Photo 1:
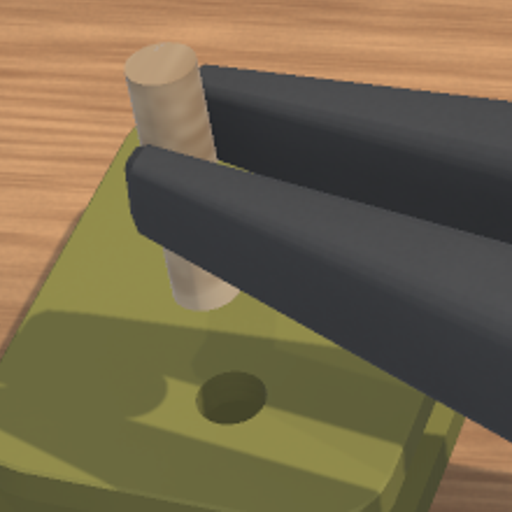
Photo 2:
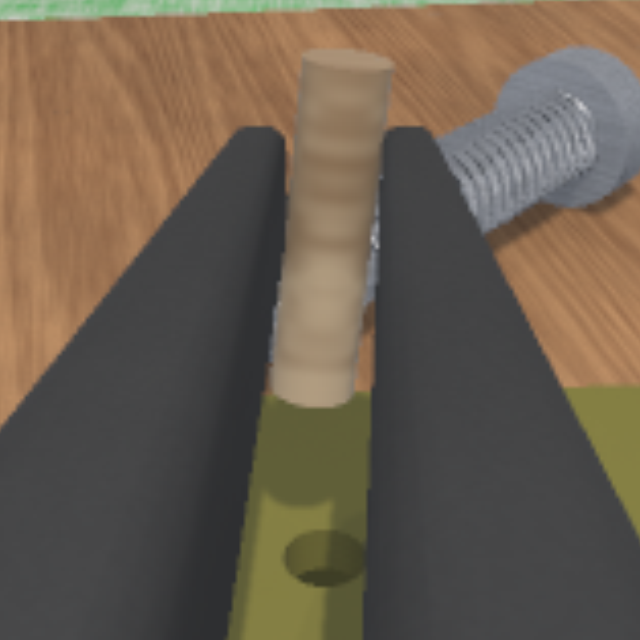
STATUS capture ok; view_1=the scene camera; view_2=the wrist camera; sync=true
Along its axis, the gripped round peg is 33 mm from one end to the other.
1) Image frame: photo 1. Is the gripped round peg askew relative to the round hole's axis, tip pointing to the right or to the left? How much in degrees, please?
right, 3 degrees
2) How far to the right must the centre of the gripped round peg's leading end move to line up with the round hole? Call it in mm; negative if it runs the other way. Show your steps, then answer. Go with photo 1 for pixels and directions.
Tip at (207, 288), round hole at (231, 397)
Gap along the axis ≈ 21.0 mm
Pushed straight in, it lands at (225, 407)
Its miss has a component of 7.5 px to the left
Scale that way ≈ 8.24 px/mm
Offset = 7.5 / 8.24 = 0.9 mm
=> 0.9
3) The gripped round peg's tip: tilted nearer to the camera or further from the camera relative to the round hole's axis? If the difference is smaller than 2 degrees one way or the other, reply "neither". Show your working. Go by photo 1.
Tip at (207, 288)
30 mm back along its center line: (164, 84)
If it were straight, that would be at (179, 101)
The difference has a component of 20.7 px further from the camera
At about 5.9 px/mm, that's 20.7 / 5.9 = 3.5 mm
Its back end leans asin(3.5 / 30) = 7° that way, so its tip points nearer to the camera
=> nearer
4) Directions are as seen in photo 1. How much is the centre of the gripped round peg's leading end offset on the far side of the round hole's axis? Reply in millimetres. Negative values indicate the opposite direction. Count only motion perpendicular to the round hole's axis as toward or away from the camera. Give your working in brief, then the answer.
Photo 1: tip at (207, 288), round hole at (231, 397)
Photo 2: tip at (312, 387), round hole at (325, 557)
Let g be the gap along the axis, d the offset away from photo 1's camera, and s the offset to the right in photo 1
s ≈ -0.9 mm
In photo 1 it looks 13.2 mm out along the axis: 0.68 g + 0.74 d = 13.2
In photo 2 it looks -1.7 mm across the axis (right is positive): 0.85 d + 0.52 s = -1.7
Solving: g = 21.0 mm, d = -1.4 mm
=> -1.4
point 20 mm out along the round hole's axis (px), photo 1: (214, 284)
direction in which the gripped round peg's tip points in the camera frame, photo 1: [0.08, 0.83, 0.55]
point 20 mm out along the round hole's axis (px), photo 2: (329, 396)
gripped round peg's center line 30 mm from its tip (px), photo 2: (344, 90)
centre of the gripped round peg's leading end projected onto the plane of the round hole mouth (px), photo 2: (308, 556)
